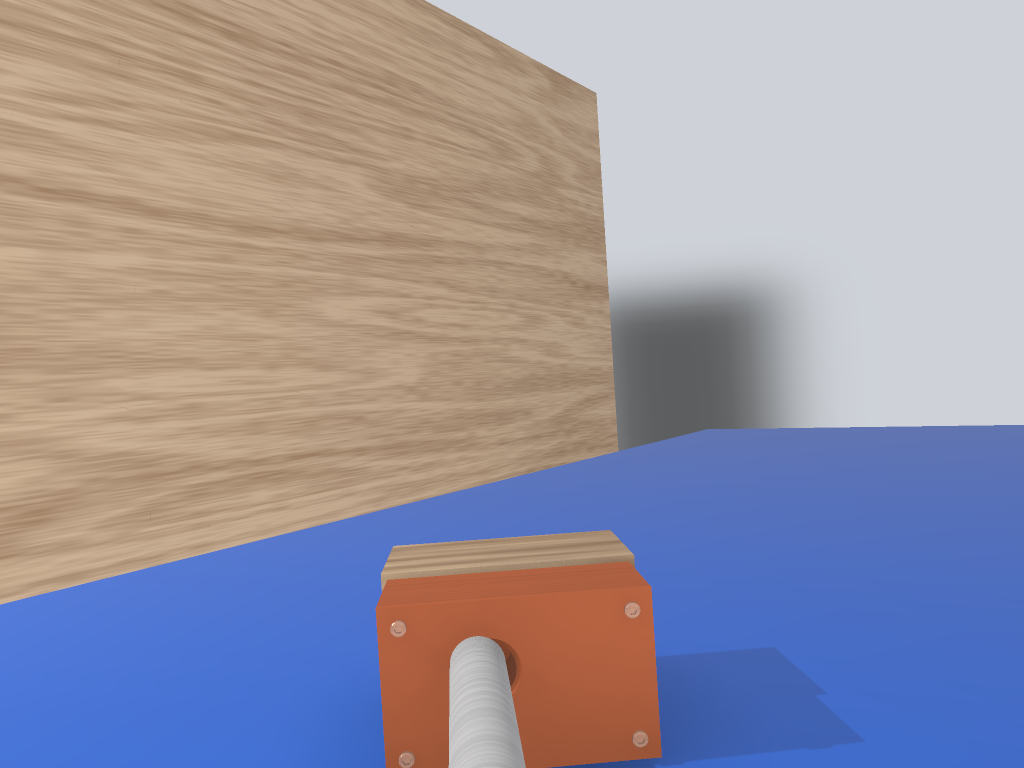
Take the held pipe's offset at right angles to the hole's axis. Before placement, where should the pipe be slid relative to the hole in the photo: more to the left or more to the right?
It should be slid more to the right.

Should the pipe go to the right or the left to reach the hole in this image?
The right

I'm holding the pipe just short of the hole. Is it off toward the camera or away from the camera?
It's off toward the camera.

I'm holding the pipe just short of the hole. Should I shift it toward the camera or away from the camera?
I should shift it away from the camera.

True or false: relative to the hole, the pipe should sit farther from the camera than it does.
True
